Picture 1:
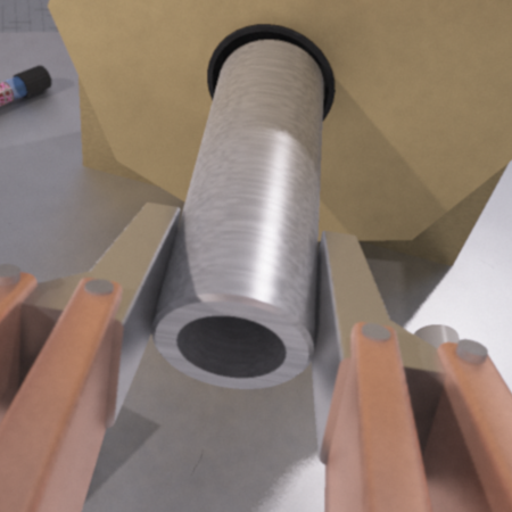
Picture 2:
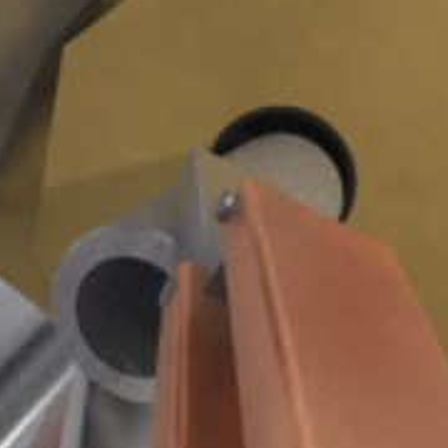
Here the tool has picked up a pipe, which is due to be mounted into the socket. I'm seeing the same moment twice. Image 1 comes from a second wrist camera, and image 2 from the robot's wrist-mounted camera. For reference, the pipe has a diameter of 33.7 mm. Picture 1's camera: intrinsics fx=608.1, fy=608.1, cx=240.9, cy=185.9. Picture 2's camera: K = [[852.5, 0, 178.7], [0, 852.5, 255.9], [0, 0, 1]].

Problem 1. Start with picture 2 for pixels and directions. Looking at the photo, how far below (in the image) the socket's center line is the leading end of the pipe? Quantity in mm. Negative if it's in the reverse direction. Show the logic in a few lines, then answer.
Leading end at [281, 194], socket at [277, 183]
Gap along the axis ≈ 4.1 mm
Pushed straight in, it lands at [283, 192]
Its miss has a component of 8.5 px toward the bottom of the picture
Scale that way ≈ 3.55 px/mm
Offset = 8.5 / 3.55 = 2.4 mm
Answer: +2.4

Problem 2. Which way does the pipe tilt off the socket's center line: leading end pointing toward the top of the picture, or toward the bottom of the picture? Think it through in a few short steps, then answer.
Leading end at [281, 194]
50 mm back along its center line: [221, 244]
If it were straight, that would be at [244, 227]
The difference has a component of 19.0 px toward the bottom of the picture
At about 4.42 px/mm, that's 19.0 / 4.42 = 4.3 mm
Its back end leans asin(4.3 / 50) = 5° that way, so its leading end points toward the top of the picture
Answer: up
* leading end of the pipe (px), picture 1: [271, 86]
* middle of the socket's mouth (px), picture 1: [269, 87]
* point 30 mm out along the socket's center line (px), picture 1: [247, 137]
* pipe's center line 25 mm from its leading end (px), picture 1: [263, 134]
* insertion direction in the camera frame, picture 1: [0.24, -0.61, 0.75]
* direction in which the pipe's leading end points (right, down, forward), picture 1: [0.12, -0.67, 0.73]
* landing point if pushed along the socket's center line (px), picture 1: [273, 80]

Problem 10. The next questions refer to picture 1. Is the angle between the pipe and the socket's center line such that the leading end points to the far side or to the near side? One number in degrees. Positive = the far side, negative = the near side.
-1

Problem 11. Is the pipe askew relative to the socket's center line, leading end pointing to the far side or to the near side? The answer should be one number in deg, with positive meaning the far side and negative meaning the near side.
-1
